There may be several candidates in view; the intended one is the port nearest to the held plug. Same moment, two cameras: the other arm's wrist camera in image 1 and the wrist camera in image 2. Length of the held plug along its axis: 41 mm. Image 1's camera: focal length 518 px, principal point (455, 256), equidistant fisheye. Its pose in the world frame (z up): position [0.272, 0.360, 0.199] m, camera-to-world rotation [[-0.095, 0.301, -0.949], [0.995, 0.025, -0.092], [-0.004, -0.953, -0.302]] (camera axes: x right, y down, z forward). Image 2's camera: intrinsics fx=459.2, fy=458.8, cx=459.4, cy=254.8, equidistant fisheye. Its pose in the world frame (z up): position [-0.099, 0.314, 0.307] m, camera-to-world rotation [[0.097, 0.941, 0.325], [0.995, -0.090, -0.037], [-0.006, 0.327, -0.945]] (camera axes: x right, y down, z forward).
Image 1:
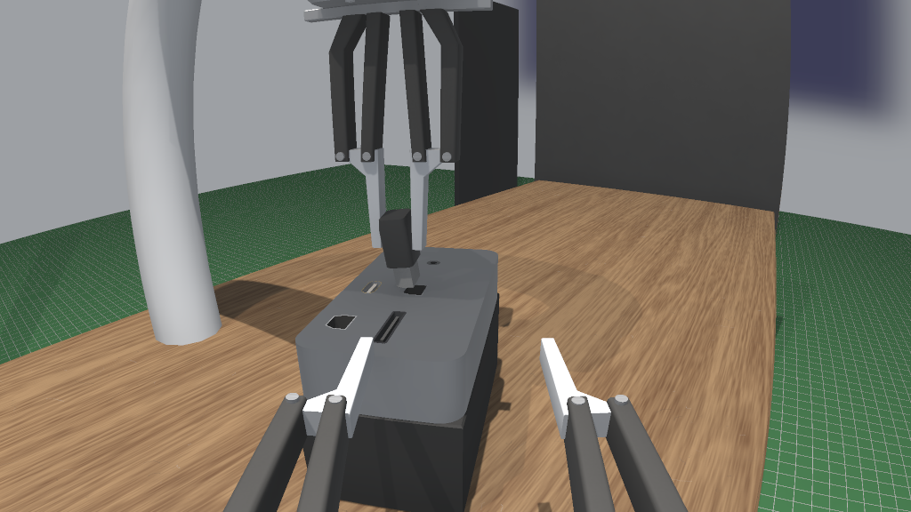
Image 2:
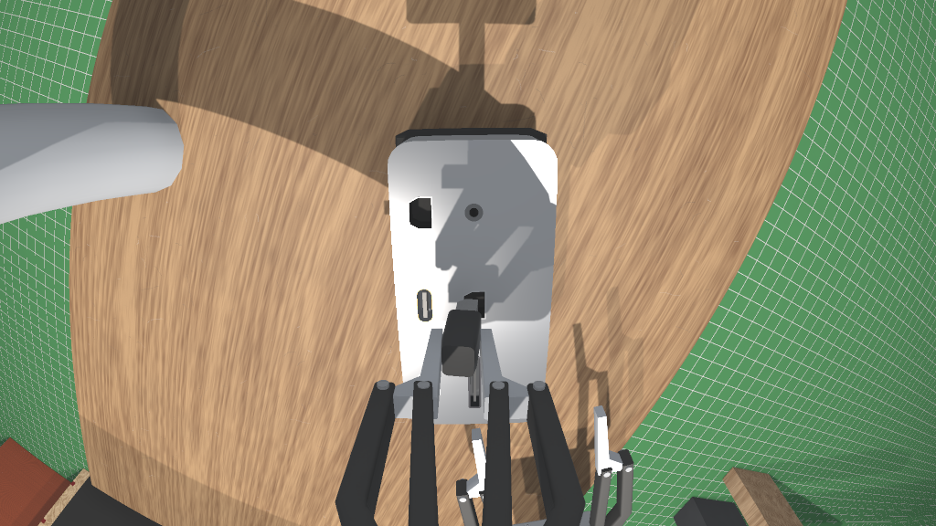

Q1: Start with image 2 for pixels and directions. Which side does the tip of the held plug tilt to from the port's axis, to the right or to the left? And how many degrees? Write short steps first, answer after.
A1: Tip at (467, 311)
30 mm back along its center line: (460, 347)
If it were straight, that would be at (468, 340)
The difference has a component of 8.0 px to the left
At about 2.22 px/mm, that's 8.0 / 2.22 = 3.6 mm
Its back end leans asin(3.6 / 30) = 7° that way, so its tip points to the right
Answer: 7° right

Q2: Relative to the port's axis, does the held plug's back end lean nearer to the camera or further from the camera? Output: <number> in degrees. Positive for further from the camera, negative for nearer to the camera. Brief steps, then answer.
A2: Tip at (467, 311)
30 mm back along its center line: (460, 347)
If it were straight, that would be at (468, 340)
The difference has a component of 6.8 px further from the camera
At about 1.91 px/mm, that's 6.8 / 1.91 = 3.6 mm
Its back end leans asin(3.6 / 30) = 7° that way, so its tip points nearer to the camera
Answer: 7

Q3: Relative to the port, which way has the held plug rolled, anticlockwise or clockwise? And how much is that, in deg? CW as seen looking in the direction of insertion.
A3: 1° clockwise

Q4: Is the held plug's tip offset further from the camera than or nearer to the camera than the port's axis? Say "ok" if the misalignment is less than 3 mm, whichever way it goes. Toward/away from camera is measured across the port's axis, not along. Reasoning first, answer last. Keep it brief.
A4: Image 2: tip at (467, 311), port at (474, 305)
Image 1: tip at (408, 282), port at (414, 289)
Let g be the gap along the axis, d the offset away from image 2's camera, and s the offset to the right in image 2
s ≈ -3.6 mm
In image 2 it looks 2.7 mm out along the axis: 0.43 g + 0.9 d + 0.02 s = 2.7
In image 1 it looks 4.4 mm out along the axis: 0.93 g - 0.35 d - 0.08 s = 4.4
Solving: g = 4.7 mm, d = 0.8 mm
Answer: ok
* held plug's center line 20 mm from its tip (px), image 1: (401, 249)
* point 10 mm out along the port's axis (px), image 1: (414, 273)
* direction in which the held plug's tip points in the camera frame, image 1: [0.14, 0.91, 0.39]
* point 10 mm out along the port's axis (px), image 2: (475, 313)
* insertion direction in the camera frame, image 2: [0.01, -0.33, 0.94]
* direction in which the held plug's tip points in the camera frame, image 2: [0.12, -0.44, 0.89]
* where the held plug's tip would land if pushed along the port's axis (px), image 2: (467, 307)
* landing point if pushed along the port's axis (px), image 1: (408, 289)

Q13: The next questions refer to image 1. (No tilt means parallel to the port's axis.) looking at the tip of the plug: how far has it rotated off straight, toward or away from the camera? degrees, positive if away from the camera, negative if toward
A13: +5°
